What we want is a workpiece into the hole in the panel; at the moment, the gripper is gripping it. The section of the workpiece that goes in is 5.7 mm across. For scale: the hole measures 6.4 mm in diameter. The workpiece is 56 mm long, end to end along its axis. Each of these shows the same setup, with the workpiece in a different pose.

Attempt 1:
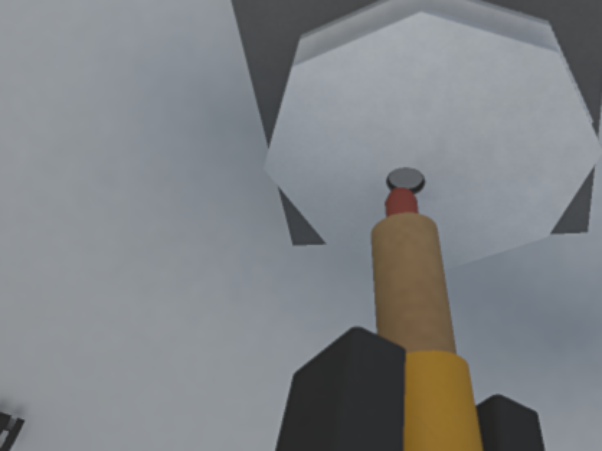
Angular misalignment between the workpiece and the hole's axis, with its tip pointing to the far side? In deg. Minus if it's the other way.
-7
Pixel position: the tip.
(400, 194)
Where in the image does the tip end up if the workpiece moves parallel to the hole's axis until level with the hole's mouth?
(400, 186)
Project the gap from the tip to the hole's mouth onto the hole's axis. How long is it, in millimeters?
2 mm

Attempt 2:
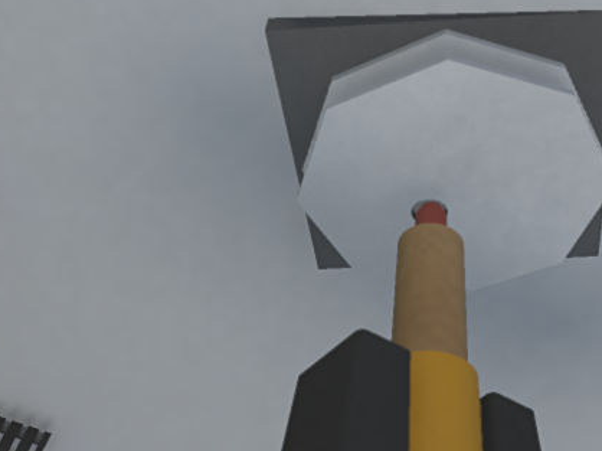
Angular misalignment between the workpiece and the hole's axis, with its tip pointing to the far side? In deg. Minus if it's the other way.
-2
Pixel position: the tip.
(431, 209)
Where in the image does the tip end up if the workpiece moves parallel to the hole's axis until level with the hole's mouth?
(430, 193)
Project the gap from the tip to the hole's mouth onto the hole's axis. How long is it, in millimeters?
4 mm

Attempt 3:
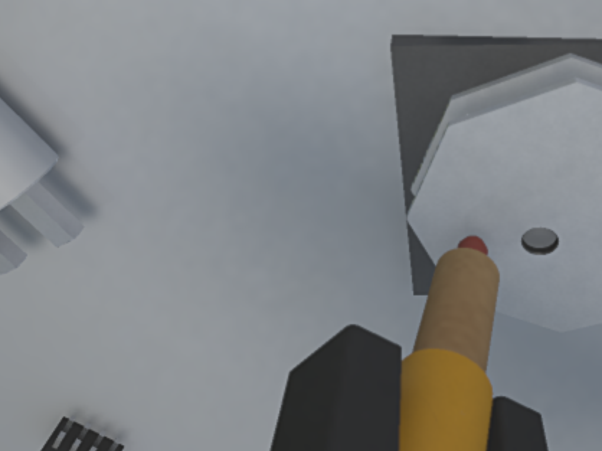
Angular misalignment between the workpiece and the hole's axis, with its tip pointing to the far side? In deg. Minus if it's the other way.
6
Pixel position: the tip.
(473, 244)
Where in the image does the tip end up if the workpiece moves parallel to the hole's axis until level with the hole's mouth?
(474, 239)
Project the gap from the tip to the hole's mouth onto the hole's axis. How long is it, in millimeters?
1 mm

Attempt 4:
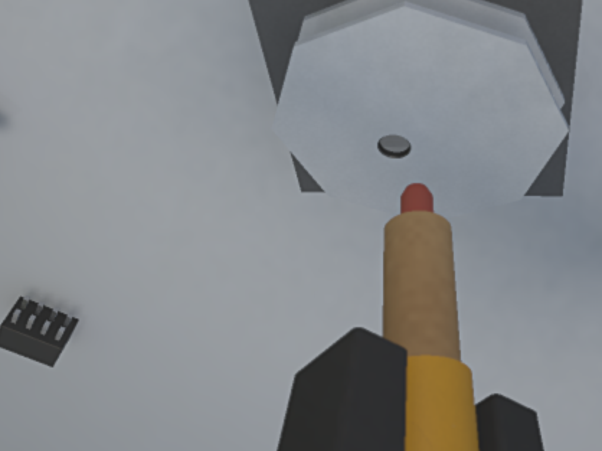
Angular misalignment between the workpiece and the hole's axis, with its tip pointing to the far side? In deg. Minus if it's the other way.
-4
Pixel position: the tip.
(416, 189)
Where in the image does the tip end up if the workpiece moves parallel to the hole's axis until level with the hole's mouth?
(423, 121)
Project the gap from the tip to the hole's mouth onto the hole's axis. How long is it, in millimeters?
17 mm

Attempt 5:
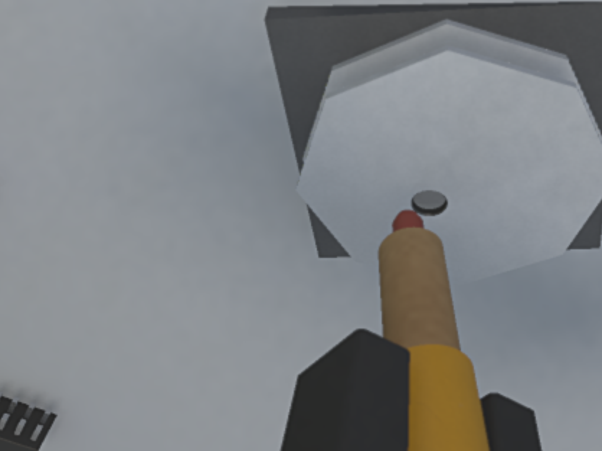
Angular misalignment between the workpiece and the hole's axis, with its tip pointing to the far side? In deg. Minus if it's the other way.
4
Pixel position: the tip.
(407, 217)
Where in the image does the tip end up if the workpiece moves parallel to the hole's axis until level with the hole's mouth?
(407, 200)
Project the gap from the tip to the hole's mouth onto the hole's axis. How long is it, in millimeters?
4 mm

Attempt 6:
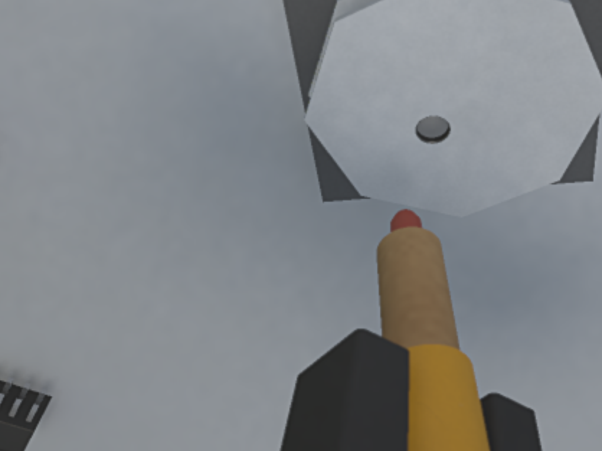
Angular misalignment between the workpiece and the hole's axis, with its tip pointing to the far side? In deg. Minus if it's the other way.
2
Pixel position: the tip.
(405, 217)
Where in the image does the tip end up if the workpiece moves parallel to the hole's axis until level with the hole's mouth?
(403, 159)
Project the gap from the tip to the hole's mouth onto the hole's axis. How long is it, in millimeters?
16 mm

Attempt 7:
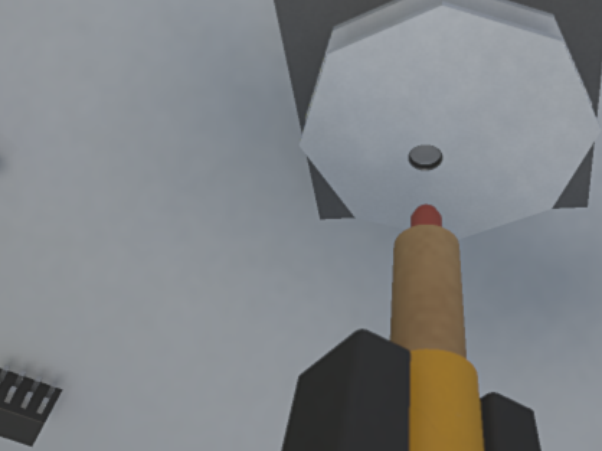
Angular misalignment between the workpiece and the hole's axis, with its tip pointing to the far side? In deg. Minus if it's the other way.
0
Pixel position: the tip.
(426, 211)
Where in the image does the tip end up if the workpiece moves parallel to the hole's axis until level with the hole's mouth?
(425, 157)
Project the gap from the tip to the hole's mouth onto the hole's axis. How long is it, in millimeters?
15 mm
